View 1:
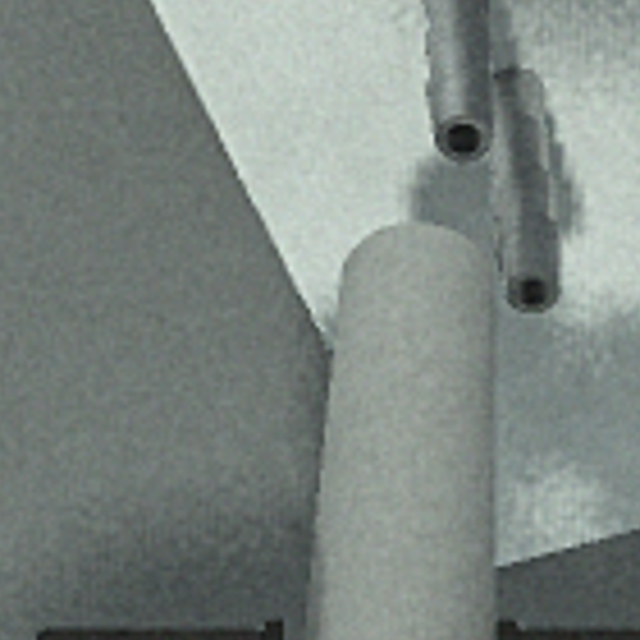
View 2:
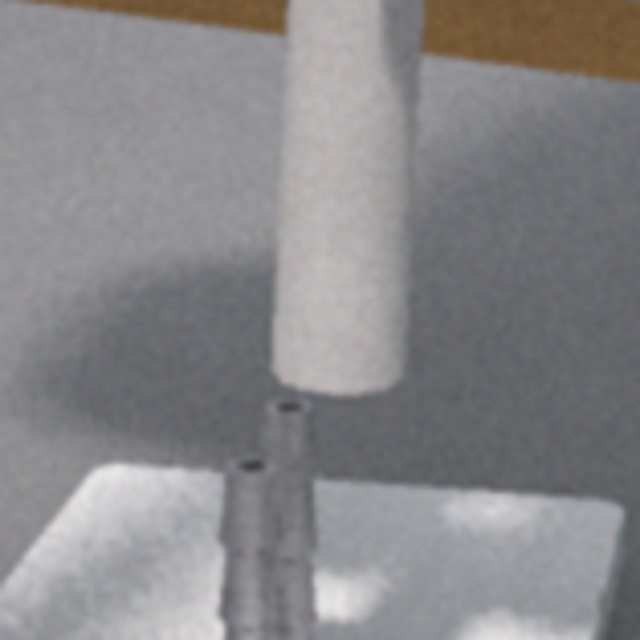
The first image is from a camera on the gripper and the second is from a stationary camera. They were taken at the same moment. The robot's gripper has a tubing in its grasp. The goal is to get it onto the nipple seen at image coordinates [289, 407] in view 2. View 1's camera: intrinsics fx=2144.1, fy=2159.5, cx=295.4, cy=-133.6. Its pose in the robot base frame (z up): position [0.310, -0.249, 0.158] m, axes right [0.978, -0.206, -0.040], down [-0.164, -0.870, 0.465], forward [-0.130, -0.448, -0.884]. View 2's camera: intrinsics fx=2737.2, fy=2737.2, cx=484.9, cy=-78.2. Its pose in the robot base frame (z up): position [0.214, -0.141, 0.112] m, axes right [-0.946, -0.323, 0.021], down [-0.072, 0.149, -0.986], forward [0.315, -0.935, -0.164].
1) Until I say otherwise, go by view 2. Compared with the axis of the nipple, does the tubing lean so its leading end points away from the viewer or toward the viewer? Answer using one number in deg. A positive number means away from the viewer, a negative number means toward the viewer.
1
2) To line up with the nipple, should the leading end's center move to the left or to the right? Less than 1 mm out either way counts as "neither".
left
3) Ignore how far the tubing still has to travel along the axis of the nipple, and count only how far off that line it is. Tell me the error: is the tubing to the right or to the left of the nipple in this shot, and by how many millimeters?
To the right, 4 millimeters
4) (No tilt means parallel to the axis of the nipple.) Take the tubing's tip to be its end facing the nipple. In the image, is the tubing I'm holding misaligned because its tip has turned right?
No
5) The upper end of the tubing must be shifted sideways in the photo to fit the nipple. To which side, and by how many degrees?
Left, 2°
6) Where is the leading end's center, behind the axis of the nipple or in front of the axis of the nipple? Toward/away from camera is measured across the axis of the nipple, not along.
in front
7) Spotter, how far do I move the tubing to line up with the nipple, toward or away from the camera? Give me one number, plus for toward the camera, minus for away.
-9 mm
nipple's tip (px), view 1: (532, 291)
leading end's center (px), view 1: (417, 283)
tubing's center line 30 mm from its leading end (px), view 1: (401, 614)
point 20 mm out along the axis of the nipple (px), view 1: (549, 488)
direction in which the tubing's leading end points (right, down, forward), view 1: [0.08, -0.46, 0.88]
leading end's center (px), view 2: (337, 372)
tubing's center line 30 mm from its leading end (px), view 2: (355, 18)
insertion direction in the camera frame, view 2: [-0.02, 0.99, 0.16]
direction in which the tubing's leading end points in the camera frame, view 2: [-0.06, 0.98, 0.18]
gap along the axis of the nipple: 6 mm
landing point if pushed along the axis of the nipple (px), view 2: (336, 445)
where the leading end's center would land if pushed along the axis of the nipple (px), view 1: (416, 227)
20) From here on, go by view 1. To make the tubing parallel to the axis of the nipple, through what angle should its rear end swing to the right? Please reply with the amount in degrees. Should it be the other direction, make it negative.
2
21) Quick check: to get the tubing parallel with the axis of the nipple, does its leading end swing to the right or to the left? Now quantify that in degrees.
left, 2°
